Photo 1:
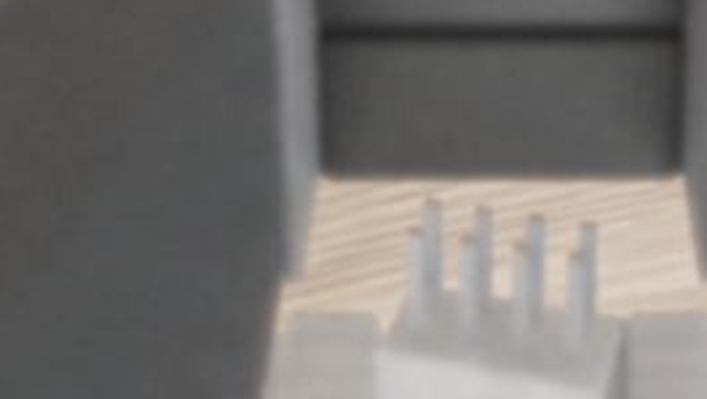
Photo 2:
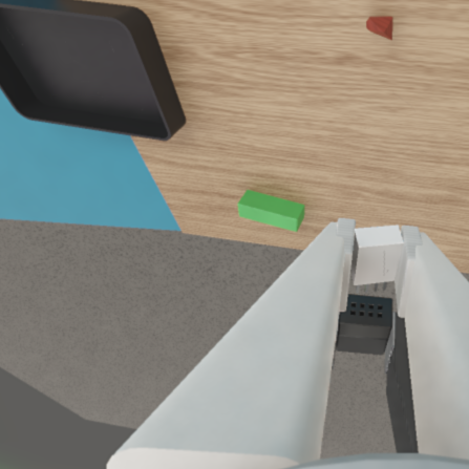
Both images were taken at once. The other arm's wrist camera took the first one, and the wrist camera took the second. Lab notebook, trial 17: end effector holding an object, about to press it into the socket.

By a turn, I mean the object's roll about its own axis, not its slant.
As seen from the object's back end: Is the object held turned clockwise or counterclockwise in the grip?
counterclockwise
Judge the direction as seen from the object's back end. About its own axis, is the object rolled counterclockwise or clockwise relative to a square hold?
counterclockwise
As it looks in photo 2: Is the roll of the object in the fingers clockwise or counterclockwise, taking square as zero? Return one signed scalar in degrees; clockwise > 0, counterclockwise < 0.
-15
